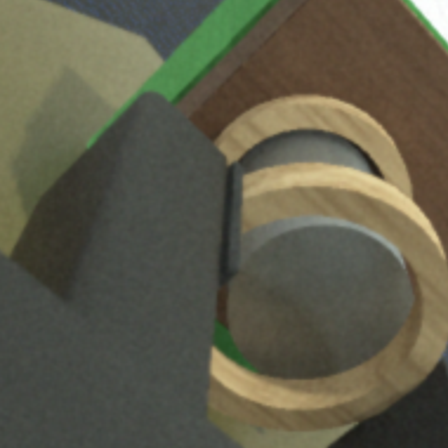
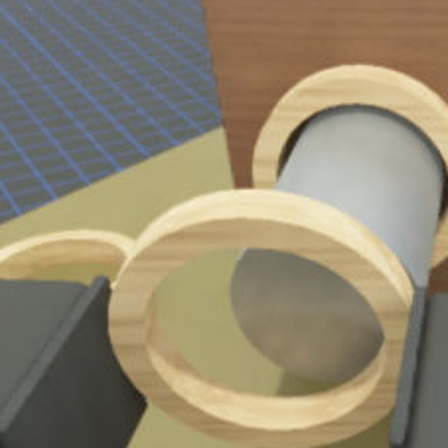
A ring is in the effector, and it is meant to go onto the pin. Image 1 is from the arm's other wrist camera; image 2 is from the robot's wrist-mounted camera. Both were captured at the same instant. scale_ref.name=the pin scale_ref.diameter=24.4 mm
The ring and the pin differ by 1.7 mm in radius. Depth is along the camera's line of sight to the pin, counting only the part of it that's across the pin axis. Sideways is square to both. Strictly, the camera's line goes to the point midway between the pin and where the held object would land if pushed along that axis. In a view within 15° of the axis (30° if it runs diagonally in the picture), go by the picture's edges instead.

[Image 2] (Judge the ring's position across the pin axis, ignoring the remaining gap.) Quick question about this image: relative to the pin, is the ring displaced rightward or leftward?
It's displaced leftward.

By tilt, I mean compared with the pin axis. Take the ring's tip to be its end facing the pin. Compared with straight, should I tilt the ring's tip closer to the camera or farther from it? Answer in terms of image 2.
Farther from the camera.

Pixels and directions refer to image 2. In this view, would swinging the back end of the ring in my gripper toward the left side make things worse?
No

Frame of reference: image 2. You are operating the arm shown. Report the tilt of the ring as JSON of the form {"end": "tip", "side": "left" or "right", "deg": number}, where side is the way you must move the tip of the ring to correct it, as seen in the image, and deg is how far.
{"end": "tip", "side": "right", "deg": 6}

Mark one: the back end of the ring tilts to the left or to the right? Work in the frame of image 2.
right
